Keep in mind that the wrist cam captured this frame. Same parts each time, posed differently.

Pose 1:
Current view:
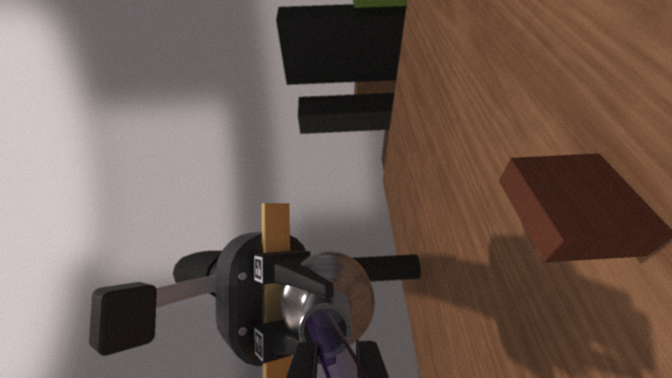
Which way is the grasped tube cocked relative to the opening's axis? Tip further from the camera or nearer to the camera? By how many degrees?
2° further
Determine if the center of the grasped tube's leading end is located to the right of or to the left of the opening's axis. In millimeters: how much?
2.4 mm left

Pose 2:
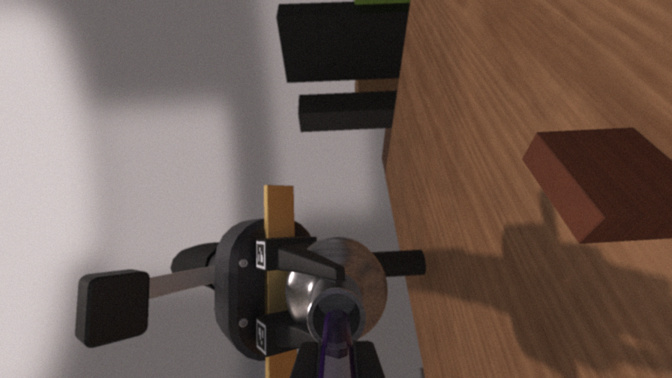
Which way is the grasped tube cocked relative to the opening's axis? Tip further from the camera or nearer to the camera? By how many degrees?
0°
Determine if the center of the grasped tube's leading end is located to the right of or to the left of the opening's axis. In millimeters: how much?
0.0 mm

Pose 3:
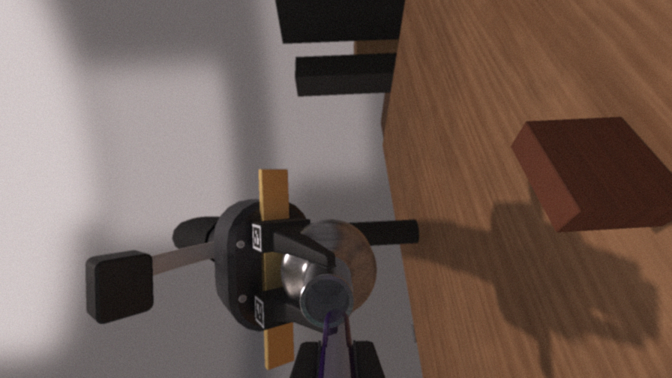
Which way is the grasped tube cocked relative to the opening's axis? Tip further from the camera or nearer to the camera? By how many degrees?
7° further
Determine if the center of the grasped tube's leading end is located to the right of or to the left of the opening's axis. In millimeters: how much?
4.2 mm right

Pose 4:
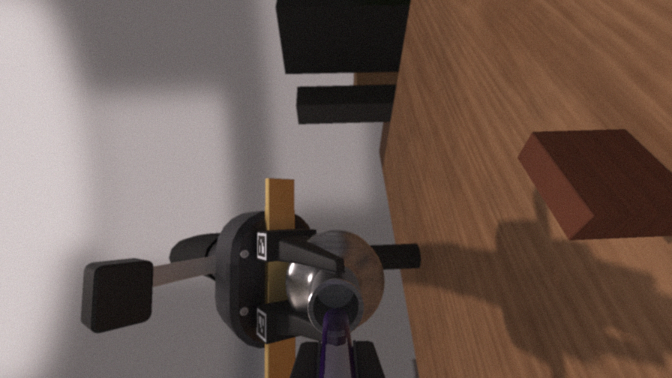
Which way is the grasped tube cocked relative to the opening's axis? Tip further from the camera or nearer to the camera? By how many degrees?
0°
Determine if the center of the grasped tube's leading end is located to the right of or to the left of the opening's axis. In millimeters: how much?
0.3 mm left

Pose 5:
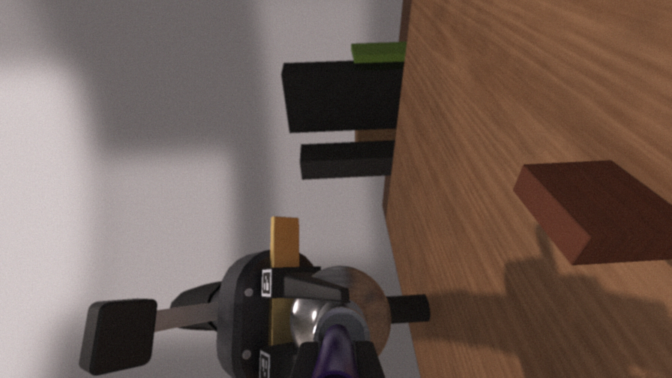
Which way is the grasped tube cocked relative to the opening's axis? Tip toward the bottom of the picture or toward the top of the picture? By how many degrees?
5° down
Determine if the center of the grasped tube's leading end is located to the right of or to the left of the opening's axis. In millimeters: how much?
1.9 mm left

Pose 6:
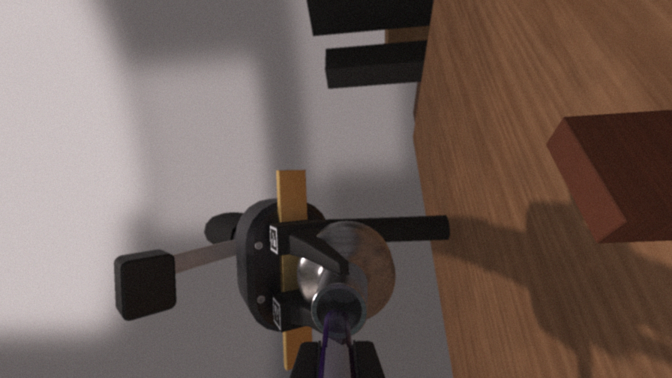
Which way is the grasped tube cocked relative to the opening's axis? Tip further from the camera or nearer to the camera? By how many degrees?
9° further
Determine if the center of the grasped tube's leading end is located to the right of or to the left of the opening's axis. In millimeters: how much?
0.1 mm left

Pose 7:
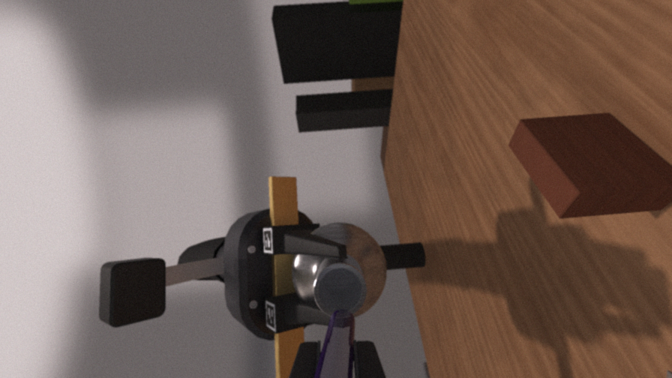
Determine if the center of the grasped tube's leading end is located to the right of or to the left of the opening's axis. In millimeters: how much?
0.1 mm right
